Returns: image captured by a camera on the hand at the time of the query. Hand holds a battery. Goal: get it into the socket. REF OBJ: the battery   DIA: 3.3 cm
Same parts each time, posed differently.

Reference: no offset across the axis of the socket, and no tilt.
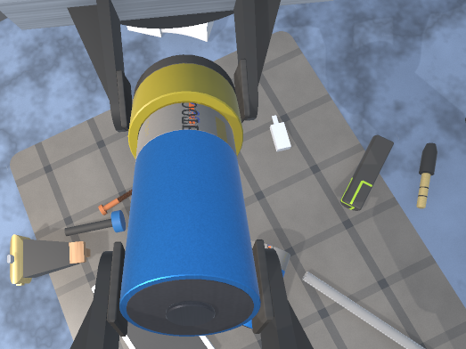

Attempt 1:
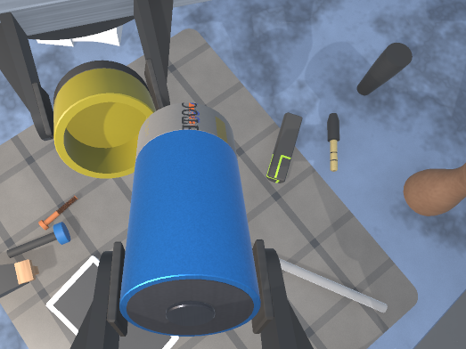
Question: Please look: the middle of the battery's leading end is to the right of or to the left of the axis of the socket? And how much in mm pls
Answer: right, 26 mm
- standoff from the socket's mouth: 16 mm

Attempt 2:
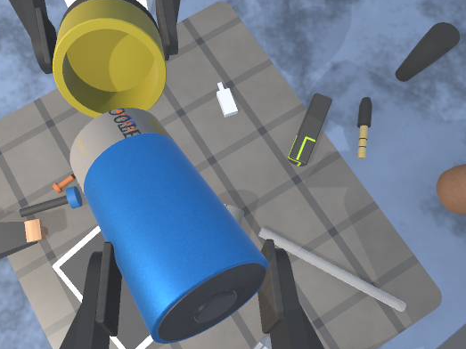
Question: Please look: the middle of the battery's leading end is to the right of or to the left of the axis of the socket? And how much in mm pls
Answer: right, 2 mm
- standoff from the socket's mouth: 27 mm

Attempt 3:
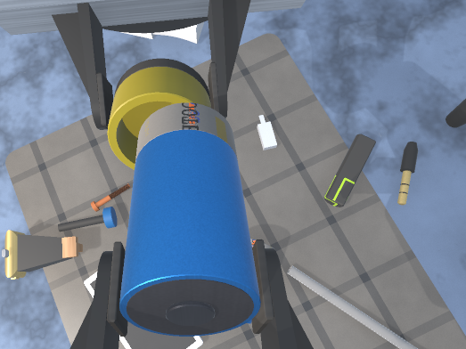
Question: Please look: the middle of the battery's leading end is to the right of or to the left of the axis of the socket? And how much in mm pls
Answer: right, 9 mm
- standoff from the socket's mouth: 9 mm

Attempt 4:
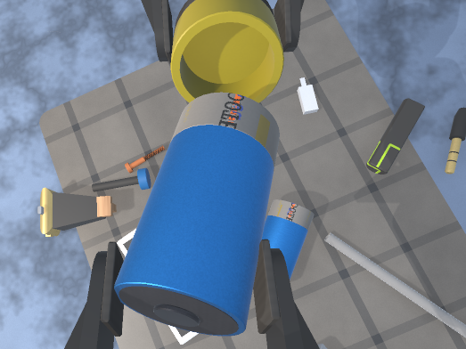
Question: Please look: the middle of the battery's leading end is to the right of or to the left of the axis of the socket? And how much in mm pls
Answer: left, 1 mm
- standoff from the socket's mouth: 25 mm

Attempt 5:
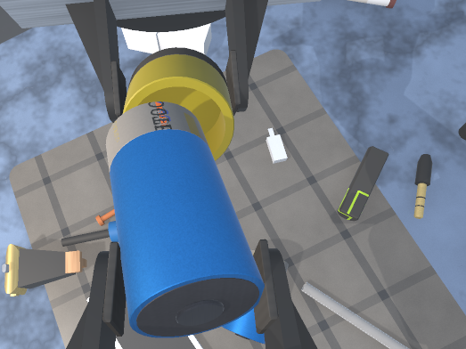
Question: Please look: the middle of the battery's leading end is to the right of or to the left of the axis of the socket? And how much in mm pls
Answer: left, 8 mm
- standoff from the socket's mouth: 6 mm

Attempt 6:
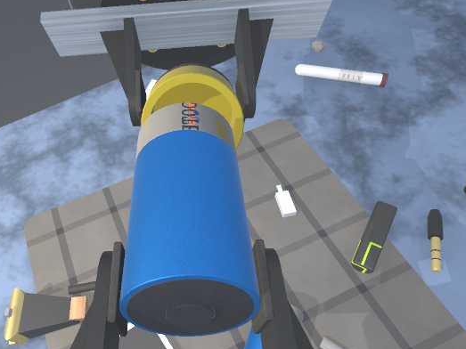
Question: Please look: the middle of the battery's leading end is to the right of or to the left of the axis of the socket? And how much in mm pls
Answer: left, 2 mm
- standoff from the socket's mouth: 17 mm

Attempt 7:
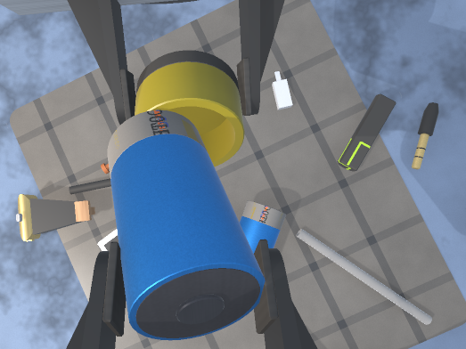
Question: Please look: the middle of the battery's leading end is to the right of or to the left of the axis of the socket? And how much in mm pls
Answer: left, 12 mm
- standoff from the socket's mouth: 5 mm
